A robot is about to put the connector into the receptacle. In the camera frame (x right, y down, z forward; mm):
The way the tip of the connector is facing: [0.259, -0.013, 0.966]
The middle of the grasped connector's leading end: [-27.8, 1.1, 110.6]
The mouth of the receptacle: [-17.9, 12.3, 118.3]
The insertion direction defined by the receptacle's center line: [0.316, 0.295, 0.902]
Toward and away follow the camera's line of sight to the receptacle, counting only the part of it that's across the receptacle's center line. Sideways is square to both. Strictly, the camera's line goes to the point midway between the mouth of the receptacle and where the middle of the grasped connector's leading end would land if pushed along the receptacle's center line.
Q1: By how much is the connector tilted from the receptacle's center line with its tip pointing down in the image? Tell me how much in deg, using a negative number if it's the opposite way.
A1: -15
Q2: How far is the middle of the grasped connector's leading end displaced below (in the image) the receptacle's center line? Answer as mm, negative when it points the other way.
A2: -4.5
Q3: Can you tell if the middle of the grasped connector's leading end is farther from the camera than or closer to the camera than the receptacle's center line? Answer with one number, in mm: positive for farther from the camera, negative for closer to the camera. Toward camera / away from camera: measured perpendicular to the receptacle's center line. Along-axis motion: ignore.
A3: 9.1
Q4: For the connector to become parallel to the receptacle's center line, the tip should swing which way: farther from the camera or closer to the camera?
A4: Closer
